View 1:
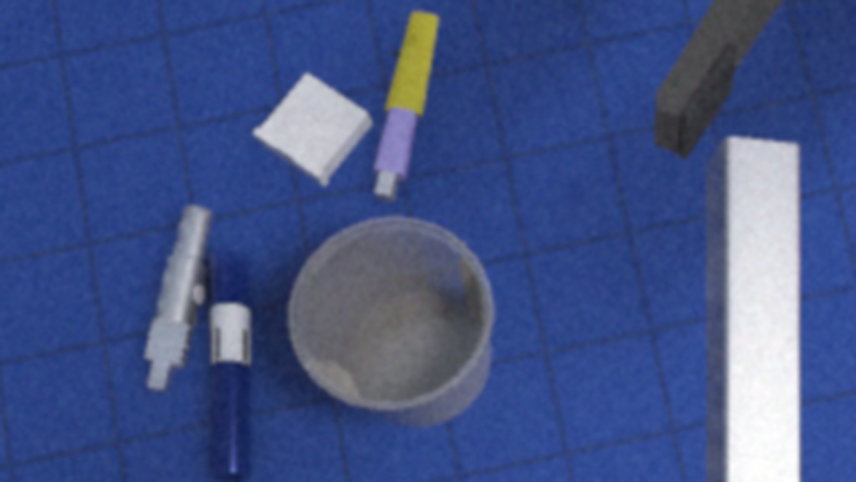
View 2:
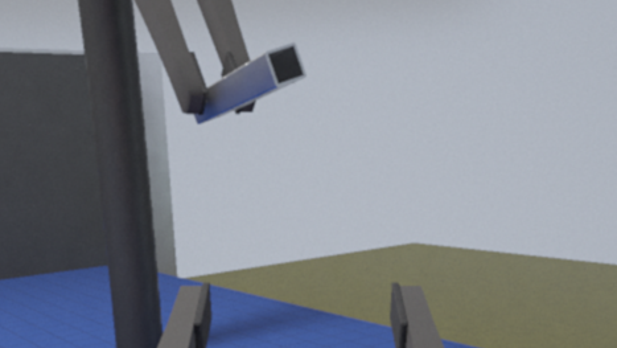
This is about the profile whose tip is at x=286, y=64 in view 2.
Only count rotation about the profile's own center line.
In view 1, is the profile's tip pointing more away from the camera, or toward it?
away
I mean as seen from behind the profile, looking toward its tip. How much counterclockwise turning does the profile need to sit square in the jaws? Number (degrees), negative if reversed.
16.4
